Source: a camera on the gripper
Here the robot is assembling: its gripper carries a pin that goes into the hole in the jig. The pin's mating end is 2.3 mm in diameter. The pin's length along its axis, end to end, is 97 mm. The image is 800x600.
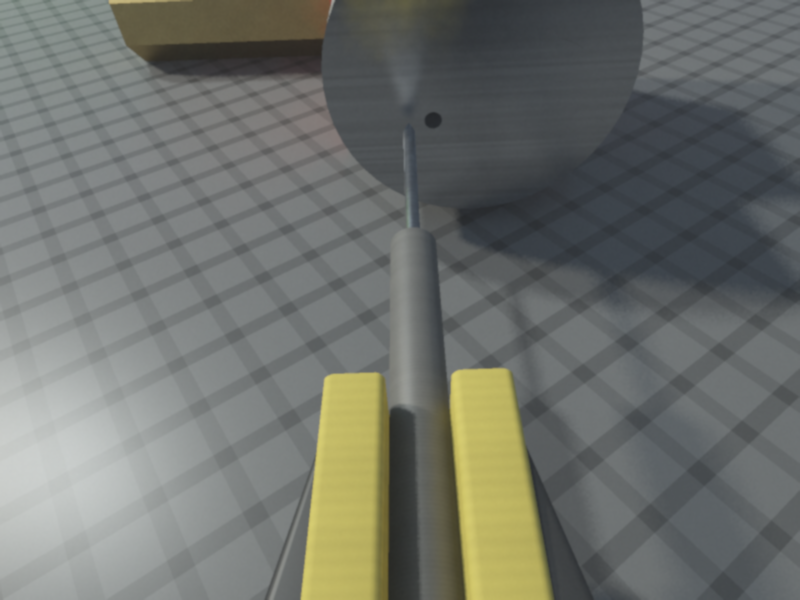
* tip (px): [408, 123]
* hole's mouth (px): [433, 120]
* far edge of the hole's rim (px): [433, 128]
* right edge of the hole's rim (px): [442, 119]
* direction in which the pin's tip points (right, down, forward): [-0.01, -0.72, 0.69]
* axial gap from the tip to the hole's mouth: 1.3 mm
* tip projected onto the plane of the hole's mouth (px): [408, 120]

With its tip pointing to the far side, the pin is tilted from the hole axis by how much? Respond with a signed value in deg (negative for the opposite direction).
0.0

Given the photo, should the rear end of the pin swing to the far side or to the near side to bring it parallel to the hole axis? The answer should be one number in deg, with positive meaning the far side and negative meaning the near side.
0.0

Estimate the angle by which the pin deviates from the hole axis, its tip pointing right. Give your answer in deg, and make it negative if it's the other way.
0.0
